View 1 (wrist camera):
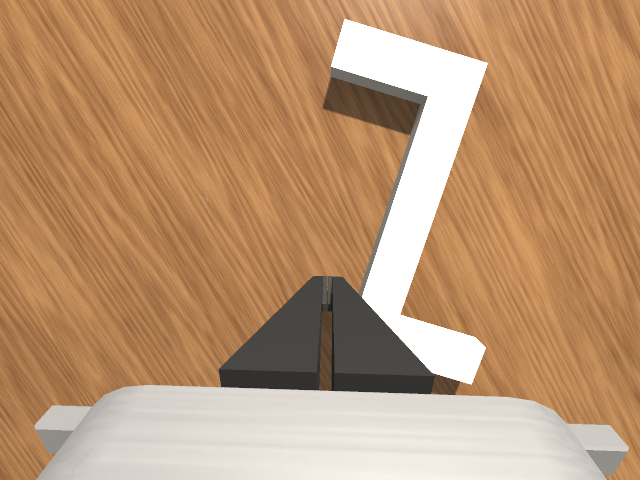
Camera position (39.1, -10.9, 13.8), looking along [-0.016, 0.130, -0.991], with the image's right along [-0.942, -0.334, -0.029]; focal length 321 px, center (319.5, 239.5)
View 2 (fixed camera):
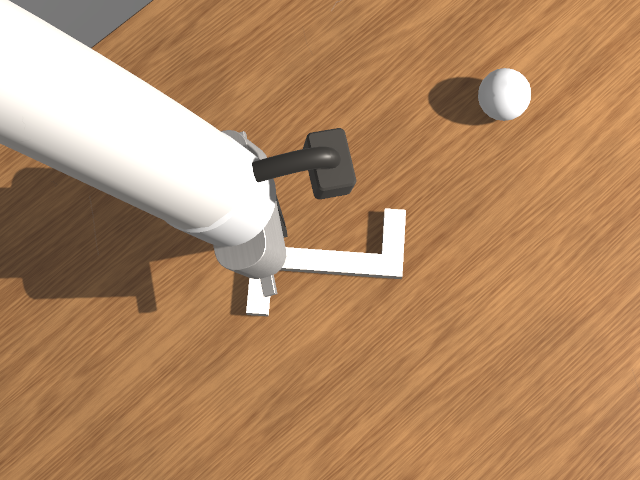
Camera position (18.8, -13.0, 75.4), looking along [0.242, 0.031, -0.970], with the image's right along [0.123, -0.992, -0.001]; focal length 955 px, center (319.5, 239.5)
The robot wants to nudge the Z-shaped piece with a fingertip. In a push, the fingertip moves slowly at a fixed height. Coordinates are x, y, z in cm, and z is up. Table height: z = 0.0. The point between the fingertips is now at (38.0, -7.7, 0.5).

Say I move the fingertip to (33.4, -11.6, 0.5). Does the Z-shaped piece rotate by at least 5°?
Yes.

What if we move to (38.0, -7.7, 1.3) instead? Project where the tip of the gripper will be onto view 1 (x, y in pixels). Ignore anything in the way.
(326, 284)

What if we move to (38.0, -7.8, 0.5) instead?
(328, 276)

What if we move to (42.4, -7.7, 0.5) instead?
(227, 244)

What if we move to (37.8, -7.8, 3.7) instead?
(334, 302)

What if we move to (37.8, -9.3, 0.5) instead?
(346, 245)
